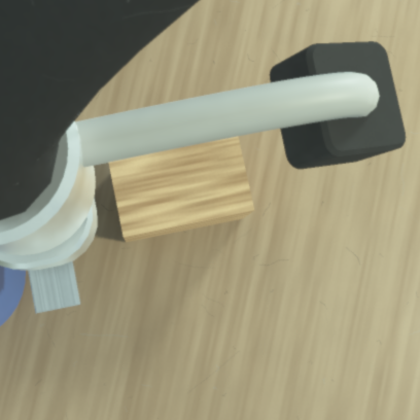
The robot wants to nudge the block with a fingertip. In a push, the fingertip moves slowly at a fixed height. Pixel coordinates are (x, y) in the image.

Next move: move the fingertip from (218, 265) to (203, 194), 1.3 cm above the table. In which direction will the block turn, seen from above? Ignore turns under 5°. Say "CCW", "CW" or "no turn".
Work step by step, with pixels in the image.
In the image, it goes mostly up.
The center of mass is at (178, 189).
The push's line passes right of the center of mass.
Pushing up, right of the center of mass, turns it counterclockwise.
Answer: CCW
